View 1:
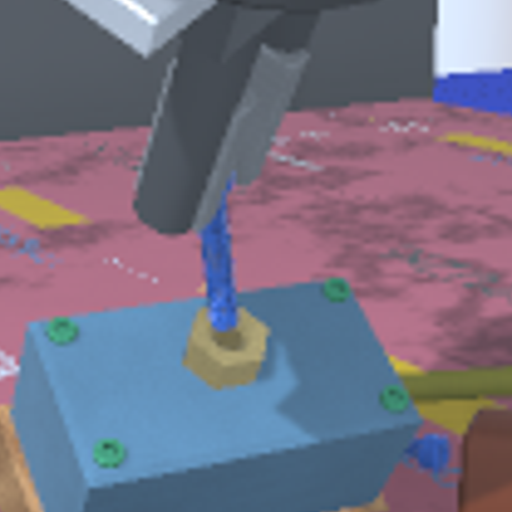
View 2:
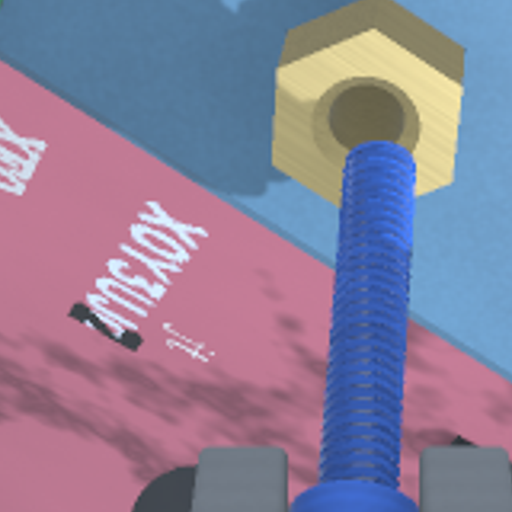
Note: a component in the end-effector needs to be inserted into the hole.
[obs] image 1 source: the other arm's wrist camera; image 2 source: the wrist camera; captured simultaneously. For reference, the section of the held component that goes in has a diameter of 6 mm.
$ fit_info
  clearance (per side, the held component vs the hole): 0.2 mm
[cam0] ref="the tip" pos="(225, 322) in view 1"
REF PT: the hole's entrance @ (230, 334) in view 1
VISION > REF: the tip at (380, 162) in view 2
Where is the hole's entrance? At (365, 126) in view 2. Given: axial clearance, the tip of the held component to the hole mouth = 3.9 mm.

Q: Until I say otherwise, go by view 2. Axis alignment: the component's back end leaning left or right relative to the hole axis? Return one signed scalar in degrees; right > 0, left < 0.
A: 3

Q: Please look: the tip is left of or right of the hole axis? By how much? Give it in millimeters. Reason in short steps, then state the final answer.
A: Tip at (380, 162), hole at (365, 126)
Gap along the axis ≈ 3.9 mm
Pushed straight in, it lands at (383, 142)
Its miss has a component of 19.8 px right
Scale that way ≈ 11.99 px/mm
Offset = 19.8 / 11.99 = 1.7 mm
Final answer: Right, 1.7 mm

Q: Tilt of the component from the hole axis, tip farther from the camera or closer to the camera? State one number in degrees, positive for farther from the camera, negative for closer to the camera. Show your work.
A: If it were straight, the component would be seen about 27° from end-on
It's seen about 48° from end-on
Its back end leans 48 - 27 = 21° farther from the camera, so its tip points closer to the camera
Final answer: -21

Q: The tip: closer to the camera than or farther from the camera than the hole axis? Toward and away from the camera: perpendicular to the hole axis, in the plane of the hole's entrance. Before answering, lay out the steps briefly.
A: View 2: tip at (380, 162), hole at (365, 126)
View 1: tip at (225, 322), hole at (230, 334)
Let g be the gap along the axis, d the offset away from view 2's camera, and s the offset to the right in view 2
s ≈ 1.6 mm
In view 2 it looks 2.7 mm out along the axis: 0.43 g + 0.9 d - 0.01 s = 2.7
In view 1 it looks 1.9 mm out along the axis: 0.66 g + 0.33 d - 0.67 s = 1.9
Solving: g = 3.9 mm, d = 1.1 mm
Final answer: Farther
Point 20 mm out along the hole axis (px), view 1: (254, 270)
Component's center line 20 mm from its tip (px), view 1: (215, 242)
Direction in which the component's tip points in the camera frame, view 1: [0.08, 0.77, 0.63]
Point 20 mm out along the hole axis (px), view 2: (347, 241)
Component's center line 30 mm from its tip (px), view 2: (358, 476)
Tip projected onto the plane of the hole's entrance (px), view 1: (220, 334)

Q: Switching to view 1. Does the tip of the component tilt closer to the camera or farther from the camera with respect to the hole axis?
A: Closer

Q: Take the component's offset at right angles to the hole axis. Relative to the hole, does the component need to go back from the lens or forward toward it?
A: Back from the lens, 0.9 mm.

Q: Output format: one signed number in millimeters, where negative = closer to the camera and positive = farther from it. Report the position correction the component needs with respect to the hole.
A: 0.9

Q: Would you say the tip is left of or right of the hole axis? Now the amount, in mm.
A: Left, 1.8 mm
